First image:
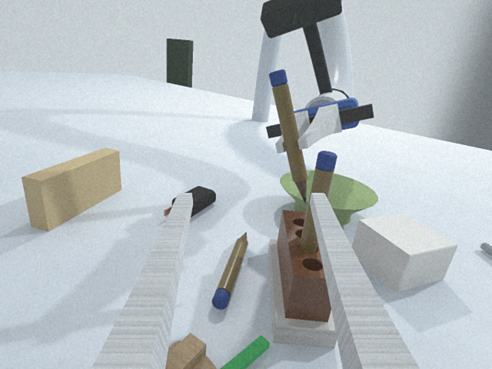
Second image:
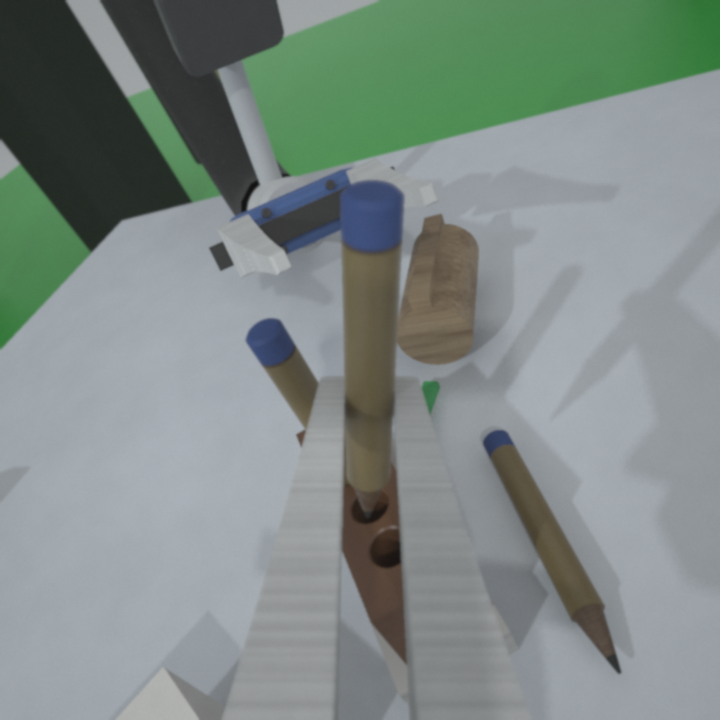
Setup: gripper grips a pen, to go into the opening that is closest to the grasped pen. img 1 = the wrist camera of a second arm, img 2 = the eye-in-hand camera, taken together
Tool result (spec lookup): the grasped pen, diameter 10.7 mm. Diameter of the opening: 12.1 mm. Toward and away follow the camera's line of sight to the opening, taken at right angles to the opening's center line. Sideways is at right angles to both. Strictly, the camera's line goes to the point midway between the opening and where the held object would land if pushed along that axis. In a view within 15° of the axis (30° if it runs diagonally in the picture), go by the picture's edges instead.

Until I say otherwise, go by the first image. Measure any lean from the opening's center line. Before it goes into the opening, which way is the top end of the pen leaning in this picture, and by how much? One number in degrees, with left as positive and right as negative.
21°
